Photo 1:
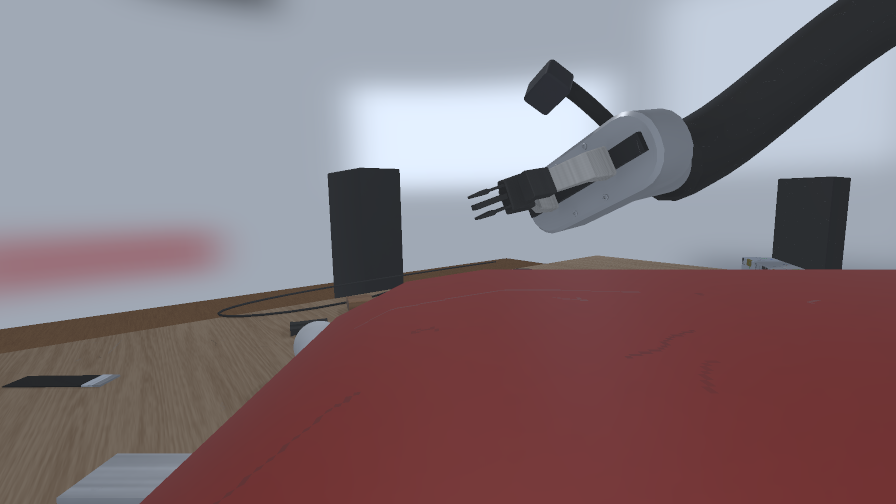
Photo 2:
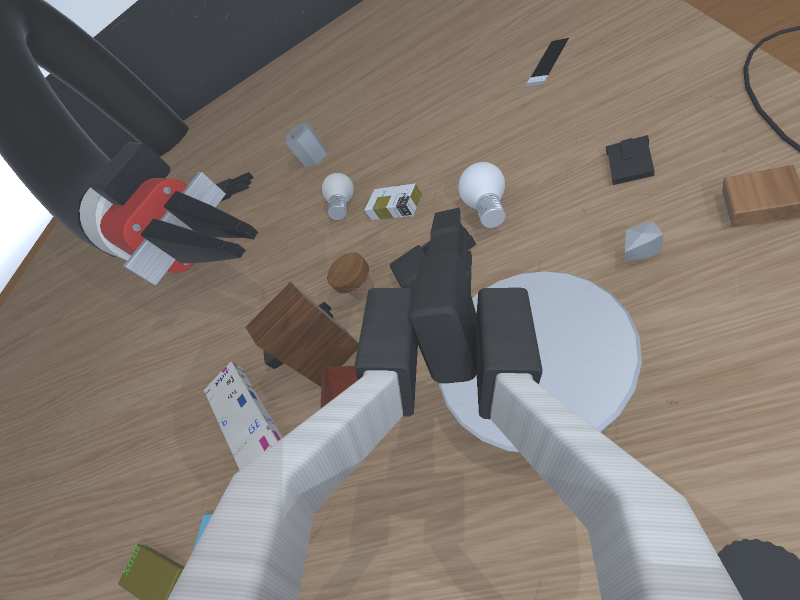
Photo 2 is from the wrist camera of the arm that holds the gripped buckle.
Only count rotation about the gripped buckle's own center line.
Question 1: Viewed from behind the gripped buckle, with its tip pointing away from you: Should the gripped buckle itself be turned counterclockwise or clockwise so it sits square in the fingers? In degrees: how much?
14 deg clockwise
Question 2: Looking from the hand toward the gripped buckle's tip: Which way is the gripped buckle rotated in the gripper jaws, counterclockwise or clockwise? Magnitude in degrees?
14 deg counterclockwise
